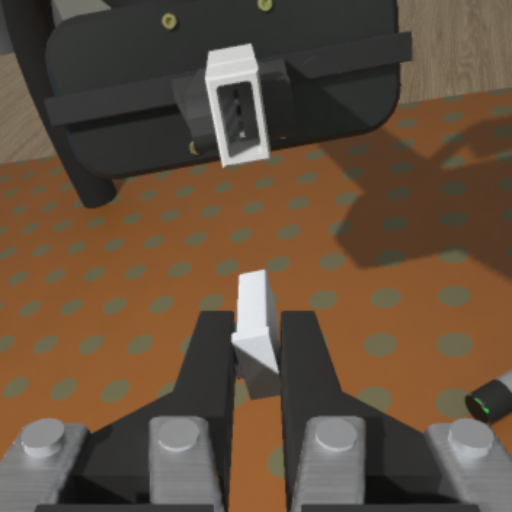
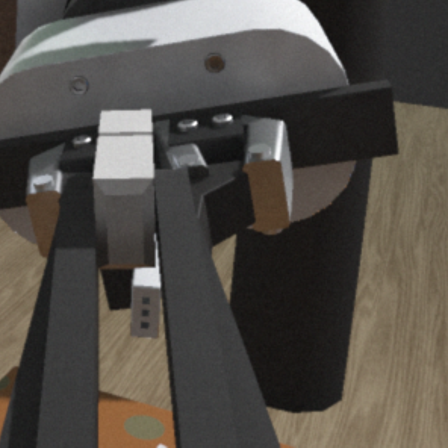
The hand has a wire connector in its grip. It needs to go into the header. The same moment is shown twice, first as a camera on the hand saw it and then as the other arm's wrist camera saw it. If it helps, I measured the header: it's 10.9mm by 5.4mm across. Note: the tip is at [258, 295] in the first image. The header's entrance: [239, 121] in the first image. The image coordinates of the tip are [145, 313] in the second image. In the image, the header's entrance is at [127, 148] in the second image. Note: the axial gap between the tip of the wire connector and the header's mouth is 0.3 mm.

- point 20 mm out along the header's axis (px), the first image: [243, 164]
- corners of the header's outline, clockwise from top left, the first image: [215, 86], [251, 79], [262, 153], [229, 159]
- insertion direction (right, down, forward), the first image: [-0.05, -0.57, 0.82]
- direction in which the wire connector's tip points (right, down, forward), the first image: [0.00, -0.57, 0.82]
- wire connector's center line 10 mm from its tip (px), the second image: [147, 281]
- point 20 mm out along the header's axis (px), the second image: [129, 105]
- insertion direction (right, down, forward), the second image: [-0.08, 0.32, -0.94]
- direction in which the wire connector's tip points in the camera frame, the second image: [-0.13, 0.33, -0.93]
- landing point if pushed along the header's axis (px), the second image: [145, 314]
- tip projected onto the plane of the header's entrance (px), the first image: [258, 294]
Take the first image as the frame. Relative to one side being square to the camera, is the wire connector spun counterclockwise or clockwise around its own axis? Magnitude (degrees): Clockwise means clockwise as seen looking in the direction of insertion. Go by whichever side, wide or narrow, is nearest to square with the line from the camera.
counterclockwise, 12.7°
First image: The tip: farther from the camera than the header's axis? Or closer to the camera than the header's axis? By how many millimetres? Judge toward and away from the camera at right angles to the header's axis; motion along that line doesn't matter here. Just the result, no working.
farther, 31.1 mm
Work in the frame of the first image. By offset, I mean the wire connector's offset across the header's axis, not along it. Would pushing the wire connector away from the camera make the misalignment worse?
Yes
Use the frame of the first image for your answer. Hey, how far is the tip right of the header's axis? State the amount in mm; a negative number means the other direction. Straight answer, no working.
0.2
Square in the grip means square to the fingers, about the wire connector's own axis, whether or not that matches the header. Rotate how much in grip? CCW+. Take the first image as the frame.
-13.0°
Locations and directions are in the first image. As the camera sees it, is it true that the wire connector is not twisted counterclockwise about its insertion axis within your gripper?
No
